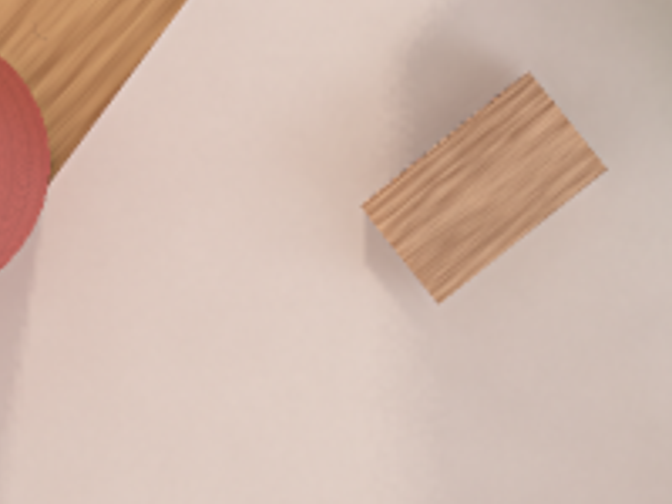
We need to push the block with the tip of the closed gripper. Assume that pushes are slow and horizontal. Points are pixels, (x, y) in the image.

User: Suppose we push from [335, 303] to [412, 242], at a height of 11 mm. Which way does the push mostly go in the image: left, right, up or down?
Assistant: right

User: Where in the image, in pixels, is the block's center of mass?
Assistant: [482, 186]

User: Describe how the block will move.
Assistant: It slides along with almost no turn.
